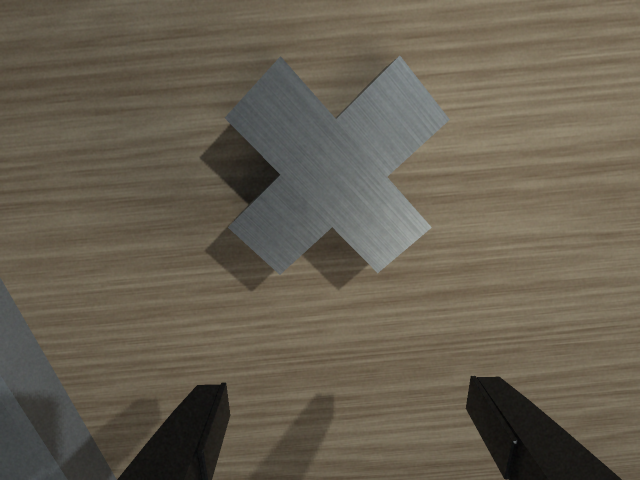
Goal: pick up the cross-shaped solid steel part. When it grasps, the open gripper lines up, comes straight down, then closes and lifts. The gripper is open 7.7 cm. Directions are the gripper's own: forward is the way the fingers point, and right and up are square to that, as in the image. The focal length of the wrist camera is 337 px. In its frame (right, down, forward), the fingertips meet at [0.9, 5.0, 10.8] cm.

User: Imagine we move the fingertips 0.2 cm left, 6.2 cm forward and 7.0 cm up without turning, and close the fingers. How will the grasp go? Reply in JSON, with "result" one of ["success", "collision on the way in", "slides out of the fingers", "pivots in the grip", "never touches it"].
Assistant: {"result": "success"}

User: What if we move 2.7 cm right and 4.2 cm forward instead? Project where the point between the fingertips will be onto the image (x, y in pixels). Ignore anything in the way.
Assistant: [399, 322]

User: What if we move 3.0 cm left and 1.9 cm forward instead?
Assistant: [262, 360]

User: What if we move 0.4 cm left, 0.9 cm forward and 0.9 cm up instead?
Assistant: [334, 355]
